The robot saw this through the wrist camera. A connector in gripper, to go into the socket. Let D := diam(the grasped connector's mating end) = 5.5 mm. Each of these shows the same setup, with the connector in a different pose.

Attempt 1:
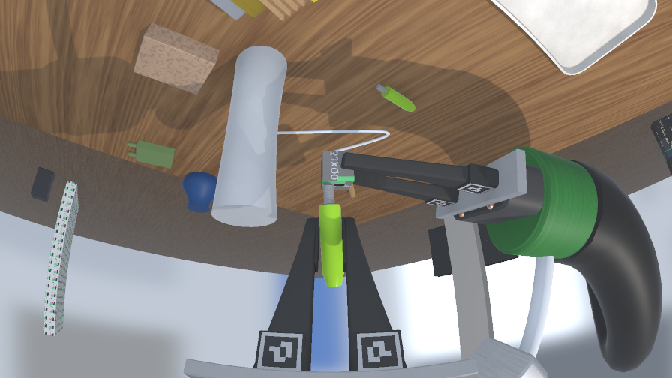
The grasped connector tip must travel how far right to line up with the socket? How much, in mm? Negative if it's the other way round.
5.7
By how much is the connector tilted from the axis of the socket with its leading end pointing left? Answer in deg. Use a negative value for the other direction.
2.7
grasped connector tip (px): (328, 184)

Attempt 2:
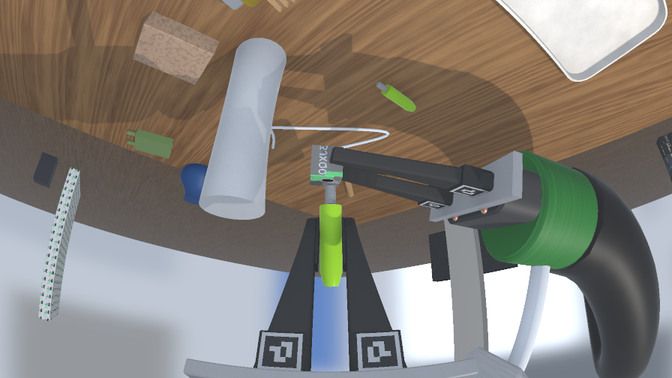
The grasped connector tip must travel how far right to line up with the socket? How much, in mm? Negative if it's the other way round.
-1.6
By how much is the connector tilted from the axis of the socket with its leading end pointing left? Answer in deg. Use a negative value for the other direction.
2.9
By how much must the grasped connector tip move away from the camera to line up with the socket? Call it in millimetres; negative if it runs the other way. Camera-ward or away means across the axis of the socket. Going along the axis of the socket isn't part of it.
0.8
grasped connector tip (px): (330, 184)

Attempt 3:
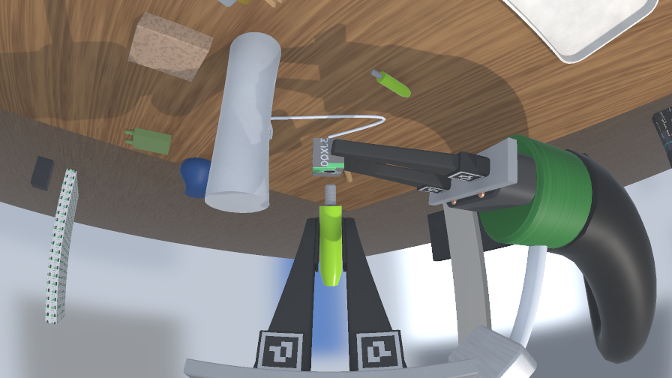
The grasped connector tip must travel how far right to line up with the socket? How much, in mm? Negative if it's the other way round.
-0.5
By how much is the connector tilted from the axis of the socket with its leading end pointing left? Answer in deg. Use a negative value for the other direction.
-0.2
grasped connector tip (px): (330, 184)

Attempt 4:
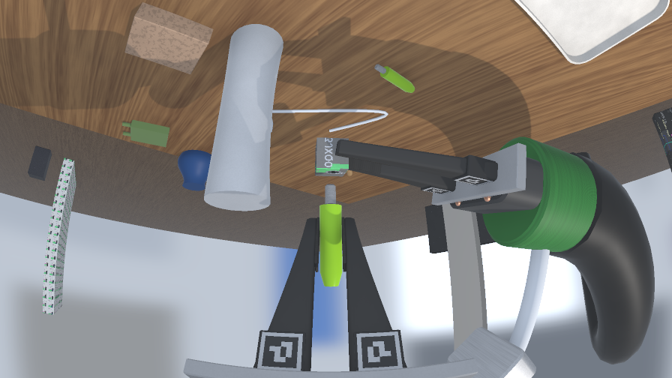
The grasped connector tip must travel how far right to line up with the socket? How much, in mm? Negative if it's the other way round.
1.5
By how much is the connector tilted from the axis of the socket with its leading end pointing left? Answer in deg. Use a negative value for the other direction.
0.8
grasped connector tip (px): (330, 184)

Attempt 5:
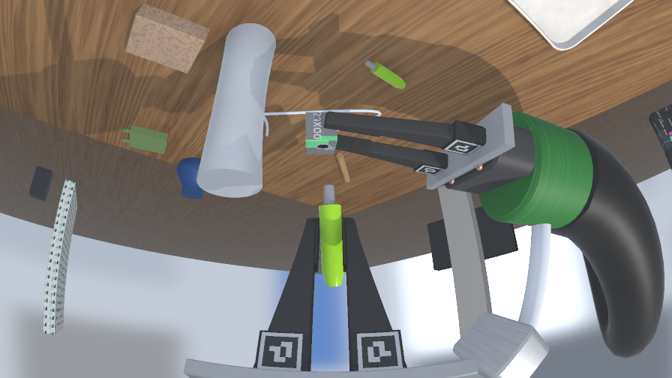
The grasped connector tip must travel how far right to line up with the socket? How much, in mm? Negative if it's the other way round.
-2.7
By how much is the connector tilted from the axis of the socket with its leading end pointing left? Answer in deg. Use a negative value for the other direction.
1.7
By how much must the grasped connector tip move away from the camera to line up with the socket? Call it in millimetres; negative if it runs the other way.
-0.8
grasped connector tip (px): (328, 184)

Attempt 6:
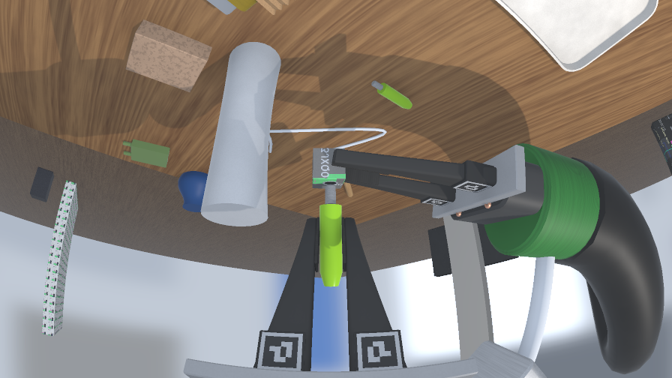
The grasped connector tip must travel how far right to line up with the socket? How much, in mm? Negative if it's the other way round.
0.0
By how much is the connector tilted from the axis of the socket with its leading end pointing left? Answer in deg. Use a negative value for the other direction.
0.0
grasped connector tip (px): (330, 184)

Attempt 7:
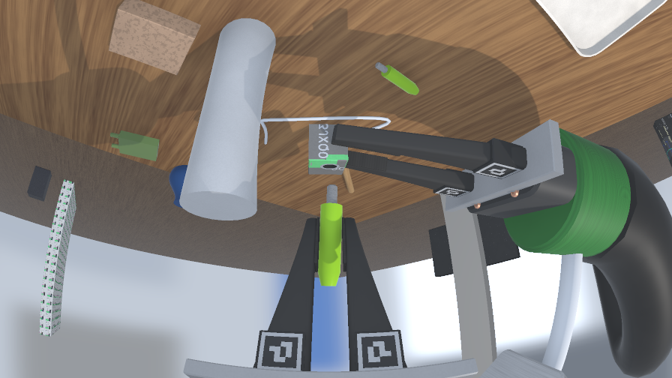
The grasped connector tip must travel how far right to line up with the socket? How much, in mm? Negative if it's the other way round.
-1.2
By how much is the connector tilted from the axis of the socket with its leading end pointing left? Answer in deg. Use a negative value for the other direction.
-2.7
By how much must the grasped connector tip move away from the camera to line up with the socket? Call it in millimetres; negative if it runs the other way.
-28.5
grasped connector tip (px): (332, 185)

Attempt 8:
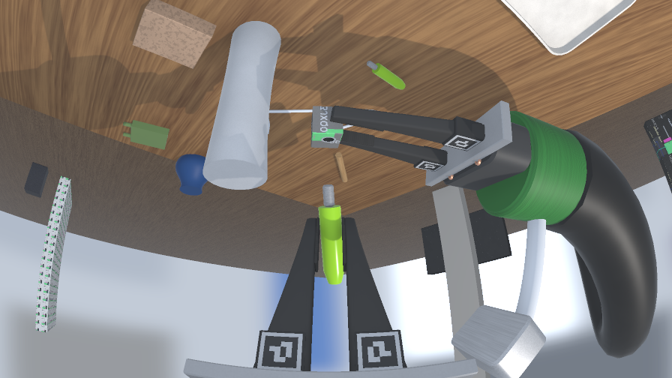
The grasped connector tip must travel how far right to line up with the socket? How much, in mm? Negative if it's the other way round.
0.4
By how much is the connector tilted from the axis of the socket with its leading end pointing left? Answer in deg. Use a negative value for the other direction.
3.7
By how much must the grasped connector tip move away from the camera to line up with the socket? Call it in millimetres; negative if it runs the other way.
7.8
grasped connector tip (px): (327, 184)
